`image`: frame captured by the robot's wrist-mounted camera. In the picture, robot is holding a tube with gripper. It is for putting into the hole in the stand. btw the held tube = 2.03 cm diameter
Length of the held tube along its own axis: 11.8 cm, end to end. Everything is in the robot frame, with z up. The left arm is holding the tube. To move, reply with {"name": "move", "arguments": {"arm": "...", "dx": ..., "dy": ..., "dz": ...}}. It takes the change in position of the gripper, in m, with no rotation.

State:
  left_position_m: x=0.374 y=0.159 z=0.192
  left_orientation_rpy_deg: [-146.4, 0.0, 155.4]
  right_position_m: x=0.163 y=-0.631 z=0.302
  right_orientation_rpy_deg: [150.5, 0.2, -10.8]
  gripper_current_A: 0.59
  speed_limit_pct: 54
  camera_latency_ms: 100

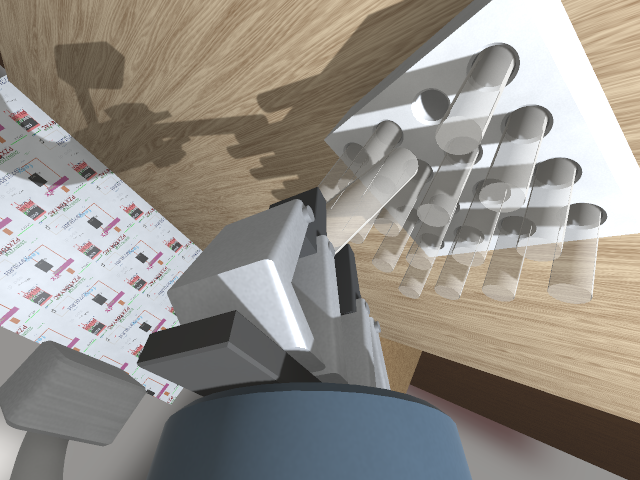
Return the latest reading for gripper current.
0.59 A
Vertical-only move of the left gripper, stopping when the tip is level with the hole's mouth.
{"name": "move", "arguments": {"arm": "left", "dx": 0.000, "dy": 0.000, "dz": -0.058}}
